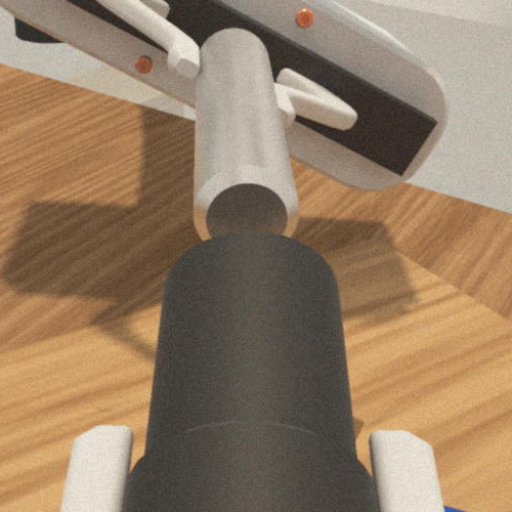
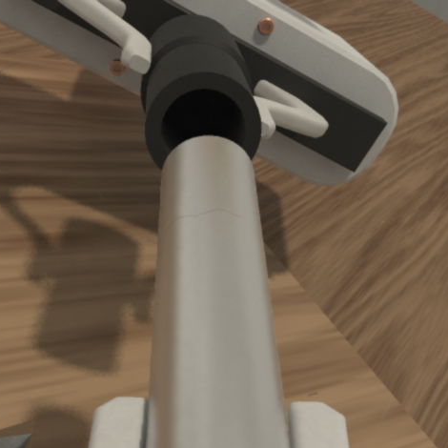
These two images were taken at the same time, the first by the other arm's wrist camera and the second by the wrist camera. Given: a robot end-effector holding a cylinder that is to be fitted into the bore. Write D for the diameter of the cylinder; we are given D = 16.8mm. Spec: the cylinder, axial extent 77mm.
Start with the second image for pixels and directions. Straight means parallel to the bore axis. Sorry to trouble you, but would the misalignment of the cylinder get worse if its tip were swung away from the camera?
No
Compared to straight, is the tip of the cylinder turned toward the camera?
Yes
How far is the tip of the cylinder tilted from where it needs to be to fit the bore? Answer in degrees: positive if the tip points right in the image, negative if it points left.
+4°
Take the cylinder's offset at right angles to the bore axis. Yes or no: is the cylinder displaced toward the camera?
No
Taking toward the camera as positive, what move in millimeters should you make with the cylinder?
1.7 mm
